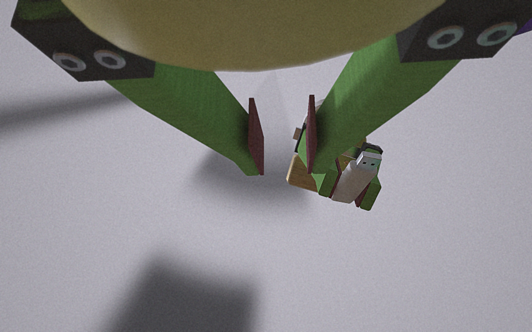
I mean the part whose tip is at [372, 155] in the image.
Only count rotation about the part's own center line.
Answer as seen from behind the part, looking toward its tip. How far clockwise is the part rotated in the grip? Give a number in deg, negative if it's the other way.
9
